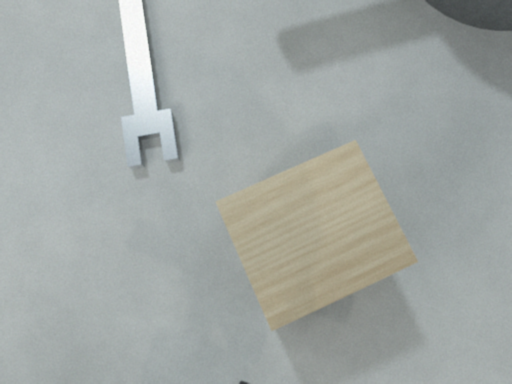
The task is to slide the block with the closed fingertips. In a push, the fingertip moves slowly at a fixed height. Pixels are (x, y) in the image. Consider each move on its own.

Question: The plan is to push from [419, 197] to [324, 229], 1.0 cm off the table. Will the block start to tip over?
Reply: No.

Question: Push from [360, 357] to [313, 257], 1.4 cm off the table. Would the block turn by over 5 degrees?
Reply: No.

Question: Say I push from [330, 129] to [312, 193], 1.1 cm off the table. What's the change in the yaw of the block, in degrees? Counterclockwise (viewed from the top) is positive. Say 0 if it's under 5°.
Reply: -6

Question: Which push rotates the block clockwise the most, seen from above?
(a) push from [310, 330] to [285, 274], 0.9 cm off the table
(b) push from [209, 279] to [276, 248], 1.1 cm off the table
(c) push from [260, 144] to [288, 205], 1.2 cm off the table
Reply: (a)

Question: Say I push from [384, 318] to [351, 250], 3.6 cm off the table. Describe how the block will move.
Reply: It slides, and turns counterclockwise by about 20° (seen from above).

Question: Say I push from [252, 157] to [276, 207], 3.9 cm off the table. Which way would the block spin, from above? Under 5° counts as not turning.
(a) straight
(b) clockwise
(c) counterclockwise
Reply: c

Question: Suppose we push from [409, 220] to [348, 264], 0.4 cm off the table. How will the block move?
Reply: It slides, and turns clockwise by about 30° (seen from above).

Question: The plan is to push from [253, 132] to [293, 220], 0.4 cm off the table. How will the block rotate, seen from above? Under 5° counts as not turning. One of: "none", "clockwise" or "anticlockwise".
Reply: none

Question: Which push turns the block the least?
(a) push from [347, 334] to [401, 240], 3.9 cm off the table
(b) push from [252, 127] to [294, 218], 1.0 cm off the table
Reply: (b)

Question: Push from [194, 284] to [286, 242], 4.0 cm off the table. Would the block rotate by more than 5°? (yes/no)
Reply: no
